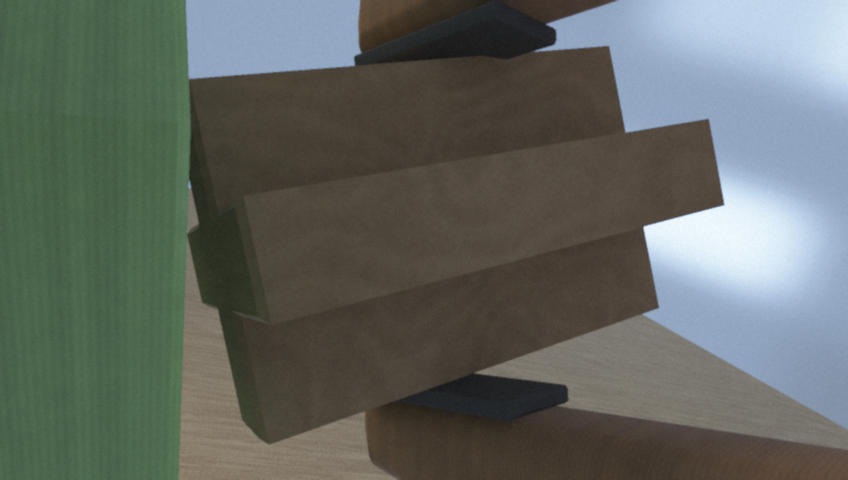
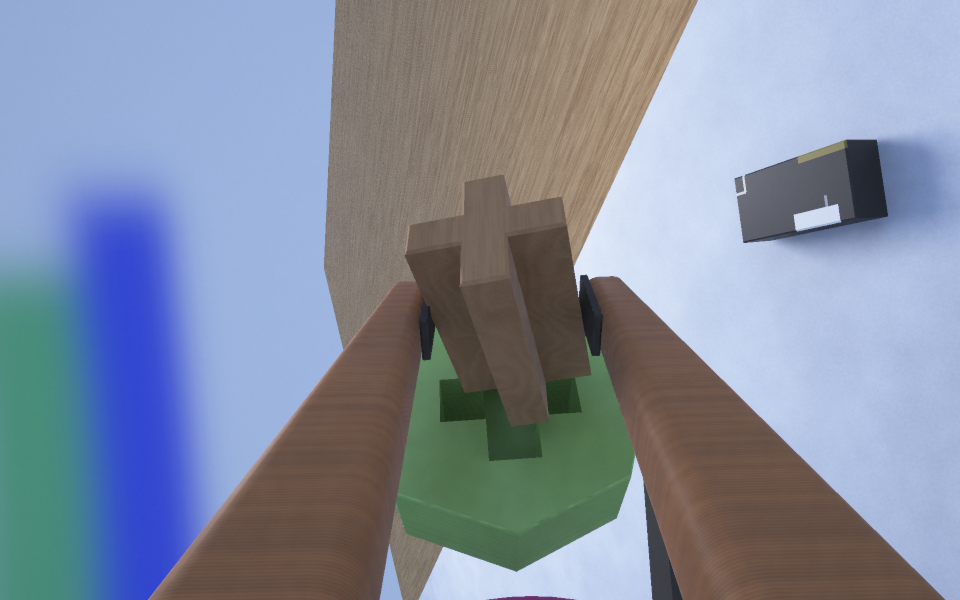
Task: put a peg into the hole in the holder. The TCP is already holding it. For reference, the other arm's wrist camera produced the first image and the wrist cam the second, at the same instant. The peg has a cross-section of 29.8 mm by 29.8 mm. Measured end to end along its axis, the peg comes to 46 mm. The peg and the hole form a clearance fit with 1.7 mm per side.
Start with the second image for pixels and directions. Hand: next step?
Swing the peg's tail end 12° right, pivoting on its leading end. Twist it 3° counterclockwise, as seen from its tail end. Move the peg 4.0 mm left and 3.9 mm closer to the camera. Then push it straight in.
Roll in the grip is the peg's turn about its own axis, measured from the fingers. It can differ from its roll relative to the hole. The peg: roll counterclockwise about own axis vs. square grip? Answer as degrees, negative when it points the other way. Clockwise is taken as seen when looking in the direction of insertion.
0
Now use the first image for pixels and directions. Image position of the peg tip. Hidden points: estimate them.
(214, 266)
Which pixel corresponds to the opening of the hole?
(153, 211)
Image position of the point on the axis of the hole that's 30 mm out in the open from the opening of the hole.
(487, 217)
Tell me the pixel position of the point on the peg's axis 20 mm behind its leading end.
(419, 223)
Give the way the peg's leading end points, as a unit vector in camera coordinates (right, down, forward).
[-0.87, 0.20, -0.45]
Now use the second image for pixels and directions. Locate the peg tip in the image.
(526, 371)
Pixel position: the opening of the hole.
(508, 395)
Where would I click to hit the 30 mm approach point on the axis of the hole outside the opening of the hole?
(509, 313)
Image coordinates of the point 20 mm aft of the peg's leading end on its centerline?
(510, 316)
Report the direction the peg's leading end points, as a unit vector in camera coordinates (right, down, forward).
[0.22, 0.67, 0.70]
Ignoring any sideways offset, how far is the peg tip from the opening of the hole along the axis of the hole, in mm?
4.9 mm
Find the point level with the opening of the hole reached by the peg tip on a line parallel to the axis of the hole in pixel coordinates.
(526, 382)
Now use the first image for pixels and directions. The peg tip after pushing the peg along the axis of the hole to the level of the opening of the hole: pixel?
(151, 267)
